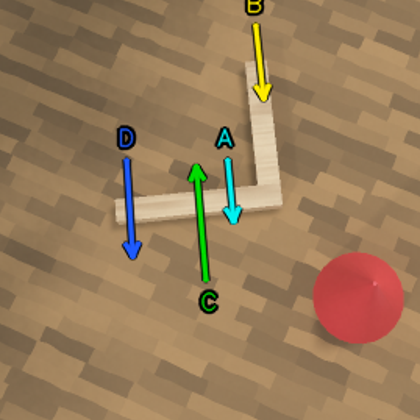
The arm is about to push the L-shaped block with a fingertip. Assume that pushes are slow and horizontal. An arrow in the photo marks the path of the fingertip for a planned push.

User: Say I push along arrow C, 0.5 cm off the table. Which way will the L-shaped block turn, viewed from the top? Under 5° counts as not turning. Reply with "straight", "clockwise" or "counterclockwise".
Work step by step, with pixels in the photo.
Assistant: The push goes from [206, 279] to [196, 166].
In the photo, it goes mostly up.
The center of mass is at [227, 167].
The push's line passes left of the center of mass.
Pushing up, left of the center of mass, turns it clockwise.
Answer: clockwise
